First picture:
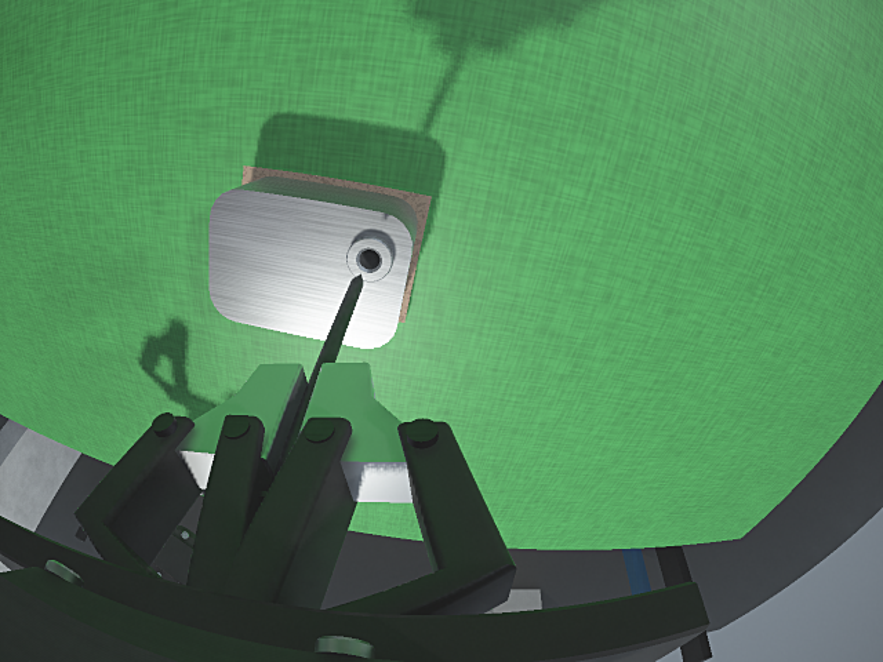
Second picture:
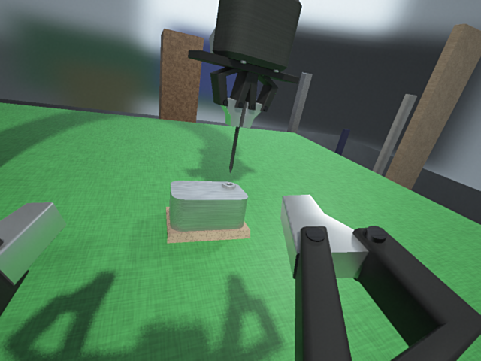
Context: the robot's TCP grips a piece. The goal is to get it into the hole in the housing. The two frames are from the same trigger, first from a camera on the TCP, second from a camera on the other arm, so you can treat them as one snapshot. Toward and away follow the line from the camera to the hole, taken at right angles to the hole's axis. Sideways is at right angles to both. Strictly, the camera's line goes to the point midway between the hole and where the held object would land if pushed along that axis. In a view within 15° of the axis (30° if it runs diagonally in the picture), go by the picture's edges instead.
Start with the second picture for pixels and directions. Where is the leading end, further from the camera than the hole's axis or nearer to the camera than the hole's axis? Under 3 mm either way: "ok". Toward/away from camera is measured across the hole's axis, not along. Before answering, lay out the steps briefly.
The second picture: leading end at [230, 173], hole at [229, 183]
The first picture: leading end at [360, 274], hole at [369, 260]
Let g be the gap along the axis, d the offset away from the second picture's camera, and s the offset to the right in the second picture
s ≈ -0.3 mm
In the second picture it looks 11.3 mm out along the axis: 0.95 g + 0.32 d = 11.3
In the first picture it looks 4.8 mm out along the axis: 0.35 g - 0.93 d + 0.02 s = 4.8
Solving: g = 12.1 mm, d = -0.6 mm
Answer: ok
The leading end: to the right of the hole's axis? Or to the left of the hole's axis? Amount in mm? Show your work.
Leading end at [230, 173], hole at [229, 183]
Gap along the axis ≈ 12.2 mm
Pushed straight in, it lands at [228, 184]
Its miss has a component of 0.3 px to the left
Scale that way ≈ 0.95 px/mm
Offset = 0.3 / 0.95 = 0.3 mm
Answer: left, 0.3 mm
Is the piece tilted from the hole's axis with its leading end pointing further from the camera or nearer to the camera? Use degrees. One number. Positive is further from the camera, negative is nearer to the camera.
5
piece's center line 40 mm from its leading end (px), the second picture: [236, 135]
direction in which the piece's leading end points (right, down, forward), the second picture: [-0.17, 0.91, 0.37]
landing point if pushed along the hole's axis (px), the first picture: [367, 261]
